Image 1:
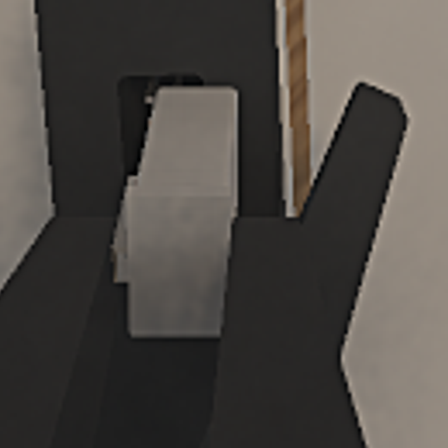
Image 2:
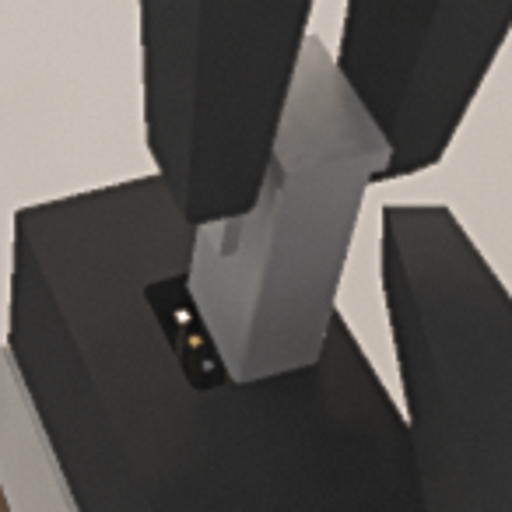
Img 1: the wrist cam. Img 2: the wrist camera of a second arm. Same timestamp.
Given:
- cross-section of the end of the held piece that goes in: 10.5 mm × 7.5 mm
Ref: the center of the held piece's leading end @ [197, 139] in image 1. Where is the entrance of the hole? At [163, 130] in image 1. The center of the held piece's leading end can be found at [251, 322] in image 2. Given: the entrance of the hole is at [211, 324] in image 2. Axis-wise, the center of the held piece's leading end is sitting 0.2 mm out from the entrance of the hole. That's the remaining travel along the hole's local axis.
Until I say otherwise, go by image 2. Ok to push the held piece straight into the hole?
No. Twist the held piece 2° counterclockwise, as seen from its rear end. Shift the held piece 3 mm left and 1 mm to the near side. Then slide it straight in.
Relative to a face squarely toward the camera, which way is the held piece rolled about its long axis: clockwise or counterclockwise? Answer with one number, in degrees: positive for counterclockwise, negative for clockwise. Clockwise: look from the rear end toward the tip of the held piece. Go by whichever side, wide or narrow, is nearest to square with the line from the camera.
34
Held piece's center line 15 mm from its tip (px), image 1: [187, 209]
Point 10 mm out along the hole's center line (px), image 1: [154, 174]
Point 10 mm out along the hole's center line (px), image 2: [227, 244]
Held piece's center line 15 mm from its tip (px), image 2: [279, 198]
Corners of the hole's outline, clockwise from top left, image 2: [140, 286], [226, 261], [285, 364], [194, 394]
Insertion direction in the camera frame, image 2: [-0.12, 0.76, 0.64]
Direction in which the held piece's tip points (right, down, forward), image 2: [-0.12, 0.76, 0.64]
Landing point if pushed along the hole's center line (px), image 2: [251, 323]
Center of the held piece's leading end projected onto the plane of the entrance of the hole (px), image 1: [197, 139]
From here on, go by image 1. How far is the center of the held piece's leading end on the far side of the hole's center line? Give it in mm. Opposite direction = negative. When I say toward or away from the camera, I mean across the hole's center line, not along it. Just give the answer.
0
